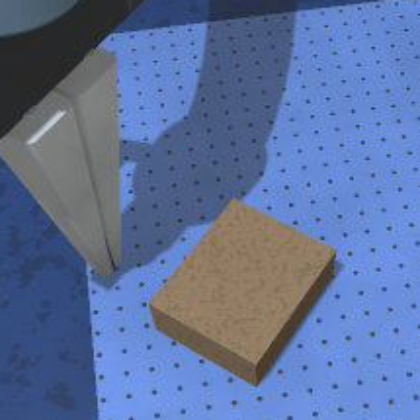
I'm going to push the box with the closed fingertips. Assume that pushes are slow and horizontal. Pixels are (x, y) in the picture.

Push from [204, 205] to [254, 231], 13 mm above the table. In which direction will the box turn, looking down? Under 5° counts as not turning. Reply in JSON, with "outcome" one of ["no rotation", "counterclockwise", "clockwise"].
{"outcome": "clockwise"}
